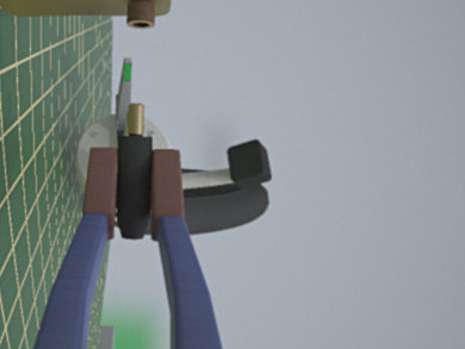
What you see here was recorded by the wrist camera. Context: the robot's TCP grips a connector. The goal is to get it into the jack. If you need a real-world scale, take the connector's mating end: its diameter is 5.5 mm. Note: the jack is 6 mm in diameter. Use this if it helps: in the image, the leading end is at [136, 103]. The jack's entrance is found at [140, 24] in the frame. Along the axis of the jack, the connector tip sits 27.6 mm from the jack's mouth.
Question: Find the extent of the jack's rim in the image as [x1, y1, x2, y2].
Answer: [132, 22, 149, 27]
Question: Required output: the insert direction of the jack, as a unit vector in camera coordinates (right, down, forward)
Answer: [0.03, -1.00, -0.04]
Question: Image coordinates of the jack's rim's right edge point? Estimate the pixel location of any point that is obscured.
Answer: [149, 25]
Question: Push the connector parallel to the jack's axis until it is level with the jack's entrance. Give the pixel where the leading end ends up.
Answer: [138, 24]
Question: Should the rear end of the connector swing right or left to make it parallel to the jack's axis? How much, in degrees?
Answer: 0°
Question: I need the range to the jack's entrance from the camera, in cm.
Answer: 15.0 cm
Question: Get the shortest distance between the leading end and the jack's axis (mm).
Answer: 1.0
